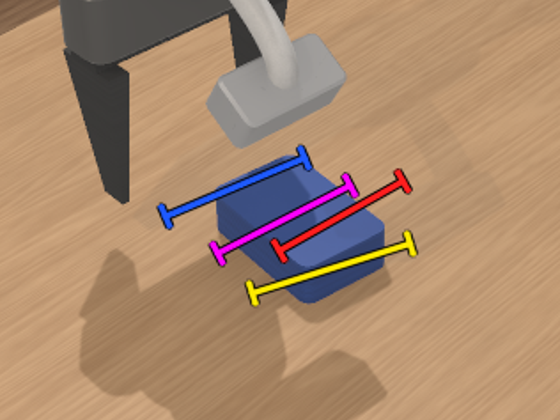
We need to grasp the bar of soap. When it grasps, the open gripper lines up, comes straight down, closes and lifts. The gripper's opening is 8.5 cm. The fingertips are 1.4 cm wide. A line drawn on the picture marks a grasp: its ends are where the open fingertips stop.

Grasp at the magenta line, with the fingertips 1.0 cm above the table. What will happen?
It's held firmly, and lifts cleanly.
